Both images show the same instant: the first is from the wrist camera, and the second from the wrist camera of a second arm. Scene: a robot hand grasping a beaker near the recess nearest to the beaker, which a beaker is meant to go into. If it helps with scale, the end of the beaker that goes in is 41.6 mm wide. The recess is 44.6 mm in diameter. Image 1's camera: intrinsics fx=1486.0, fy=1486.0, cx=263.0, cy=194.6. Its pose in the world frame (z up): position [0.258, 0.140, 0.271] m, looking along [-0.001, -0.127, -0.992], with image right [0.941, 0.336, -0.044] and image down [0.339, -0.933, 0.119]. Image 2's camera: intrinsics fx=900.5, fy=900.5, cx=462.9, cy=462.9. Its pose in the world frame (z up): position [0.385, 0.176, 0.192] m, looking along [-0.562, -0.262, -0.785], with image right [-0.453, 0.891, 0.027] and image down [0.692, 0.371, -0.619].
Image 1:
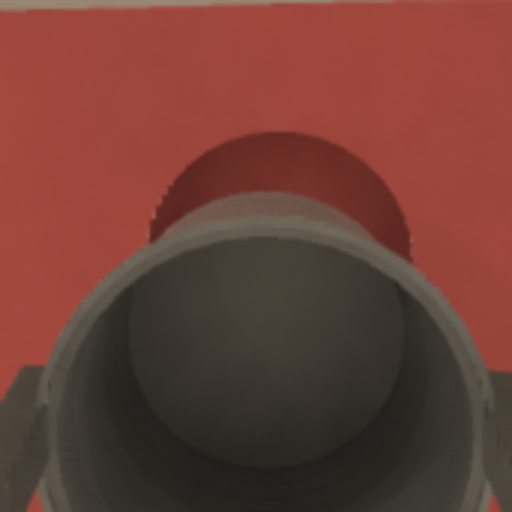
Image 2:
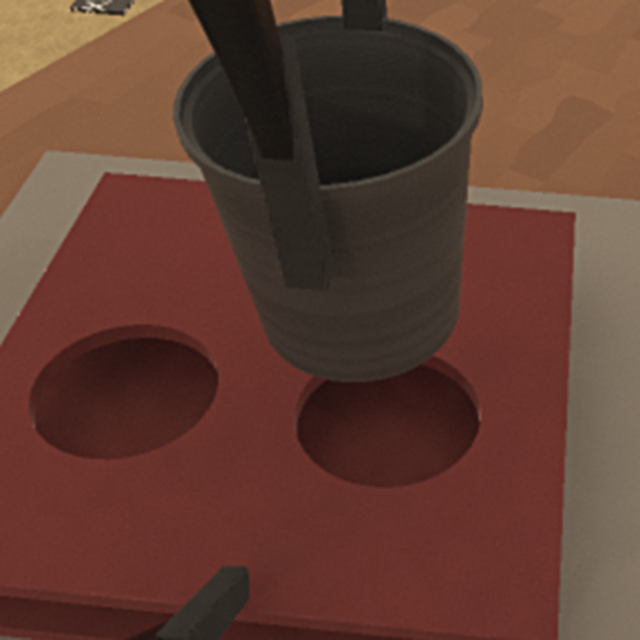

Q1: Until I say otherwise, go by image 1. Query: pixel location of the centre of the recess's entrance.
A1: (278, 266)

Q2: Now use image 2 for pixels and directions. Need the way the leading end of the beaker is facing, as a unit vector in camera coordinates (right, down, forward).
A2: [0.02, 0.59, 0.81]

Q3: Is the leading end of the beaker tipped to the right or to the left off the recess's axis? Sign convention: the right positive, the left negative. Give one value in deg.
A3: +3

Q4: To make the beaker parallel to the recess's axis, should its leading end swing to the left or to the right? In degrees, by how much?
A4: 3° left

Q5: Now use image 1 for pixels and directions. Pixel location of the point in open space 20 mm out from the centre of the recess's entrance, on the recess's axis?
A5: (273, 288)

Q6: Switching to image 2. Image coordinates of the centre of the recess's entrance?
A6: (387, 413)

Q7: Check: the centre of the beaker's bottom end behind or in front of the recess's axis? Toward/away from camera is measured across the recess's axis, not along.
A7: behind

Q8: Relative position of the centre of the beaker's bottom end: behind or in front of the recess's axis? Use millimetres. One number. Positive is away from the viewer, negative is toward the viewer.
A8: +1.7

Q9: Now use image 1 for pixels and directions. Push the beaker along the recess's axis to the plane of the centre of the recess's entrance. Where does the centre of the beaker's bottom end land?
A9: (274, 293)

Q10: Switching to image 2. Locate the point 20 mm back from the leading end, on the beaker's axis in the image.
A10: (350, 233)

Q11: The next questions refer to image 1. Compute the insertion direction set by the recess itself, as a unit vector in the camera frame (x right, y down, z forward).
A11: [0.04, -0.12, 0.99]

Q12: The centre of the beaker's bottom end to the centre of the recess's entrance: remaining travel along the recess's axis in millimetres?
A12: 32.0 mm

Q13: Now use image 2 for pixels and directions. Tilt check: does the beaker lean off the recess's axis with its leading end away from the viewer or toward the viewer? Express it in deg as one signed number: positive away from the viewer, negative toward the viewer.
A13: +2

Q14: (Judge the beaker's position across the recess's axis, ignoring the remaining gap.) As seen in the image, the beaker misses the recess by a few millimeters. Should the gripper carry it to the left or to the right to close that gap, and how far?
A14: To the right, 4.2 mm

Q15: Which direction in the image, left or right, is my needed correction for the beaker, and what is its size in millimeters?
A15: Right, 4.2 mm

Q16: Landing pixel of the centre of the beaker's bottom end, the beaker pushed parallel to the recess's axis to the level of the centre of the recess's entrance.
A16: (369, 408)

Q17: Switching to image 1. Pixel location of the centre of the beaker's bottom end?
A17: (266, 334)

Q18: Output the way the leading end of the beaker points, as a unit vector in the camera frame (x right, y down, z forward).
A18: [0.00, -0.16, 0.99]

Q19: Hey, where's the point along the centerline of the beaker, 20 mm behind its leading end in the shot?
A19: (265, 373)

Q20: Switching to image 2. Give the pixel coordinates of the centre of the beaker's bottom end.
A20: (361, 308)

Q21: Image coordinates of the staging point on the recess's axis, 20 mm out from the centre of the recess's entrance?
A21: (384, 353)

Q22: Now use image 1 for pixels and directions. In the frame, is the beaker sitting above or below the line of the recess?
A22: Below

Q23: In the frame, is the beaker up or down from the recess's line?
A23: It's down from the line in the frame.
